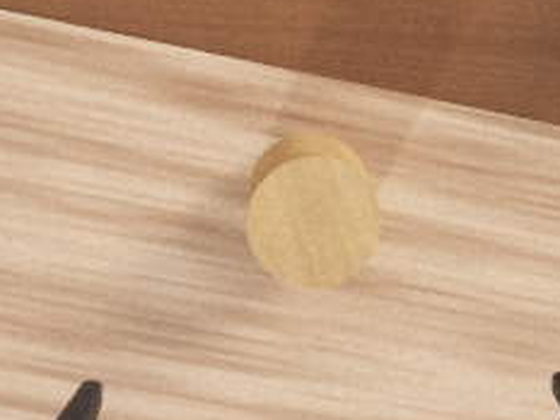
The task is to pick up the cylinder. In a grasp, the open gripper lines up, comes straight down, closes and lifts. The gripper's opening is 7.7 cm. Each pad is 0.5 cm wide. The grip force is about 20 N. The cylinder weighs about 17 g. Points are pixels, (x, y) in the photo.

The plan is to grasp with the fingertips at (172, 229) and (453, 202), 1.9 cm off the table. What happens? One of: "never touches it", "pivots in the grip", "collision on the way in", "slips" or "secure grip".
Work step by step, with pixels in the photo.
Way in: clear.
The fingers overlap it by 1.0 cm from their tips.
Width at the pads: 3.4 cm
Once gripped, the pads press on it head-on.
Weight: about 17 g
Center of mass: (311, 207), 0.1 cm horizontally from the middle of where it's gripped
The pads can hold that.
Answer: secure grip
